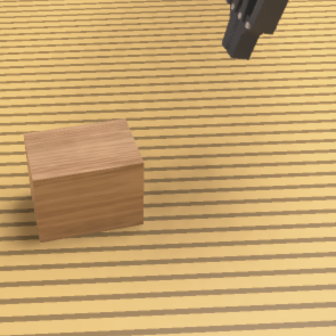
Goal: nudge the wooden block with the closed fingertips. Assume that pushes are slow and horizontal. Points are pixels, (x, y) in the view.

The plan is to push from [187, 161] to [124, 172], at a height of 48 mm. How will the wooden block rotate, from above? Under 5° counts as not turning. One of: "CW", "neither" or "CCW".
CW
